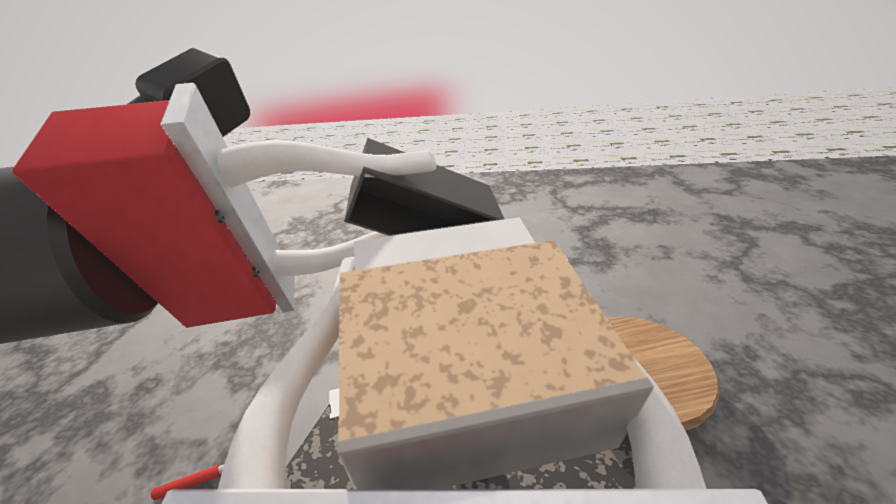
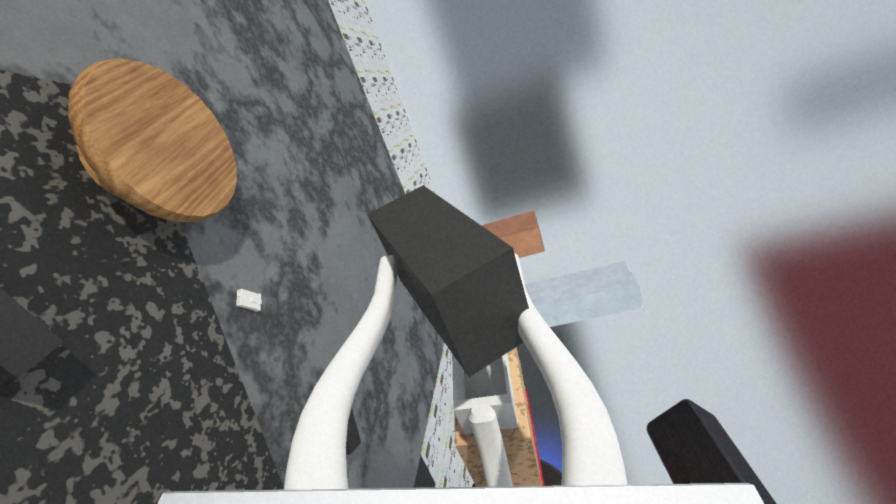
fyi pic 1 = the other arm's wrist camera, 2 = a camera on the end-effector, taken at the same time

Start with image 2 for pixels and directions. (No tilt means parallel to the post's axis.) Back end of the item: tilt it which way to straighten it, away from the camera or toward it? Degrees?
Toward the camera, 6°
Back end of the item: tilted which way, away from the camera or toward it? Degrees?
Away from the camera, 6°
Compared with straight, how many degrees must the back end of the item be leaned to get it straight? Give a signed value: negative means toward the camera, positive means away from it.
-6°
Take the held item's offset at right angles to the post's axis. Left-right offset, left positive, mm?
2.8 mm
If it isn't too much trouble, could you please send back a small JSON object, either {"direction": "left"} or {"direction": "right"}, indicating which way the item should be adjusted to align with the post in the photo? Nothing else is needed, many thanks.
{"direction": "right"}
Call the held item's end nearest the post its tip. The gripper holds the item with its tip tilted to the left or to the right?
The tip is tilted to the right.
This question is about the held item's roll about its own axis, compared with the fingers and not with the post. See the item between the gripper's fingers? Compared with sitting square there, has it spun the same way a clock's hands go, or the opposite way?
It has spun the opposite way to a clock's hands, by 26°.
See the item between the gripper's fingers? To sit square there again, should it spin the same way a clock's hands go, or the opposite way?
It should spin the same way as a clock's hands, by 26°.
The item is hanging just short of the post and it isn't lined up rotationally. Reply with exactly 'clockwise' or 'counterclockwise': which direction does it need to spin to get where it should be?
clockwise
